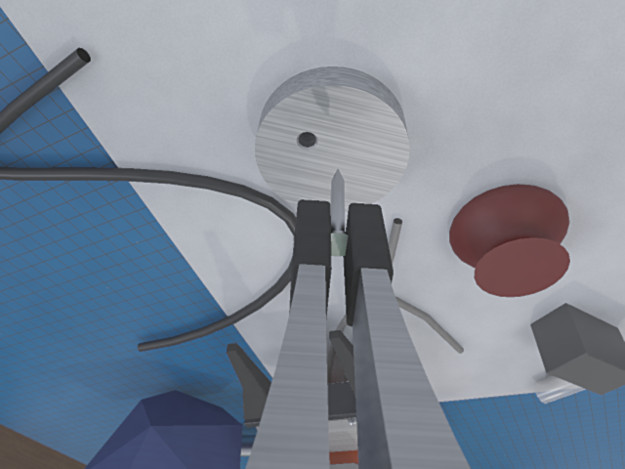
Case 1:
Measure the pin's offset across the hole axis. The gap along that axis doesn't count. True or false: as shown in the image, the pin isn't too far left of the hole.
True

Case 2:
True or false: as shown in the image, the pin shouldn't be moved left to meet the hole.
False
